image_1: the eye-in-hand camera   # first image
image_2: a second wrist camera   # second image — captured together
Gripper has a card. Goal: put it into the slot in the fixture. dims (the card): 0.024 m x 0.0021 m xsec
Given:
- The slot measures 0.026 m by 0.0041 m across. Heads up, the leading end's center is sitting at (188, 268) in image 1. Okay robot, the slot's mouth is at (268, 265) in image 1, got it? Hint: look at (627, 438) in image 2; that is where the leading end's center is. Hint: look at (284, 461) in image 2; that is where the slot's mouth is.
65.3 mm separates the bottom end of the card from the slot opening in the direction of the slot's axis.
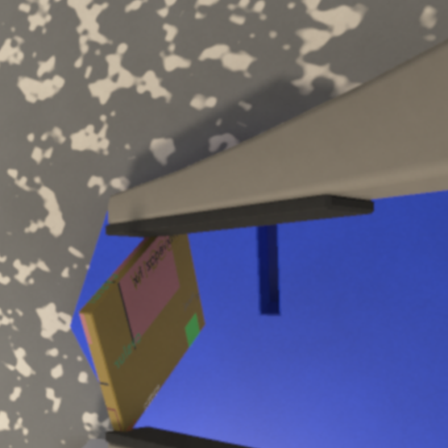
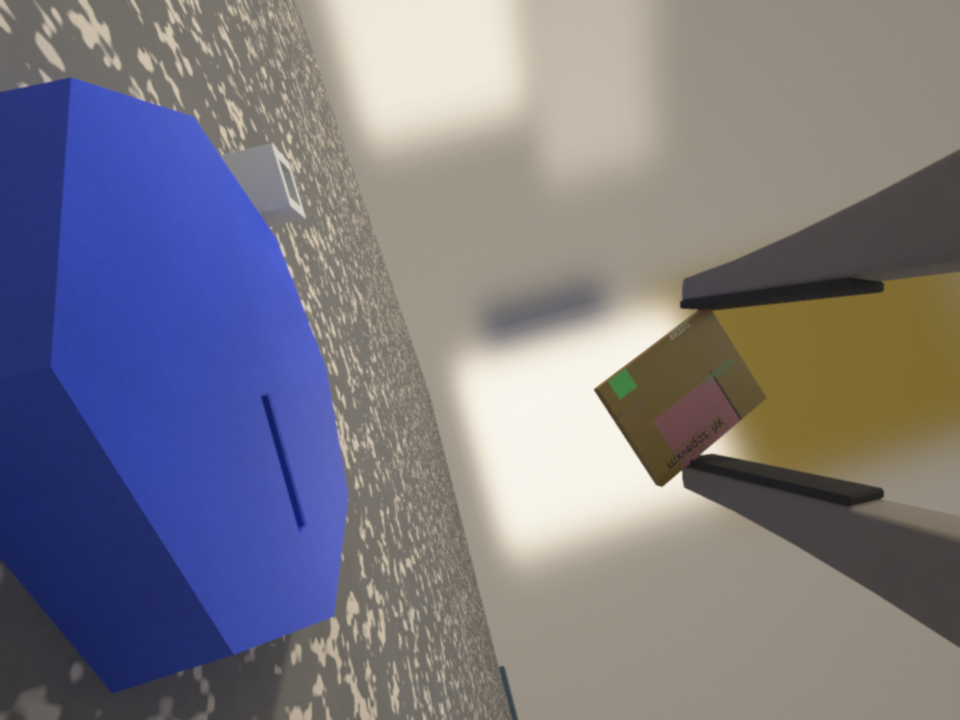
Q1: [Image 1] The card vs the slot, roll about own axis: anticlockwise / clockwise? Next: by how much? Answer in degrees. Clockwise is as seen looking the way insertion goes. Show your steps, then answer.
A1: Across its leading end, its midline runs from (182, 267) to (195, 268)
Matched to the slot, that would run from (182, 267) to (195, 268)
So it's rolled about 0°
Answer: 0°

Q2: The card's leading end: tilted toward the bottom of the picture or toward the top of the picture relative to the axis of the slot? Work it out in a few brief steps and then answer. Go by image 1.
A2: Leading end at (188, 268)
30 mm back along its center line: (109, 369)
If it were straight, that would be at (130, 315)
The difference has a component of 63.0 px toward the bottom of the picture
At about 6.17 px/mm, that's 63.0 / 6.17 = 10.2 mm
Its tail end leans asin(10.2 / 30) = 20° that way, so its leading end points toward the top of the picture
Answer: Up

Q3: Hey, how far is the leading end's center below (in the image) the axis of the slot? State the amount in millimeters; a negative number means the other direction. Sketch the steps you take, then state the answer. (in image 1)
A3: Leading end at (188, 268), slot at (268, 265)
Gap along the axis ≈ 65.3 mm
Pushed straight in, it lands at (262, 208)
Its miss has a component of 55.7 px toward the top of the picture
Scale that way ≈ 3.96 px/mm
Offset = 55.7 / 3.96 = 14.1 mm
Answer: -14.1
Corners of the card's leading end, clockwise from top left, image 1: (170, 208), (183, 207), (206, 323), (193, 322)
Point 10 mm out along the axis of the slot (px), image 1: (260, 274)
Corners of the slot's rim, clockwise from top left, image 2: (261, 396), (269, 394), (306, 524), (299, 532)
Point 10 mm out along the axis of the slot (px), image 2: (336, 446)
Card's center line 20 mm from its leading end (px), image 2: (696, 382)
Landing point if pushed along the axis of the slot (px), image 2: (306, 535)

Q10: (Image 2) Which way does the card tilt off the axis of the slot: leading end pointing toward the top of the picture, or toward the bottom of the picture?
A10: Down
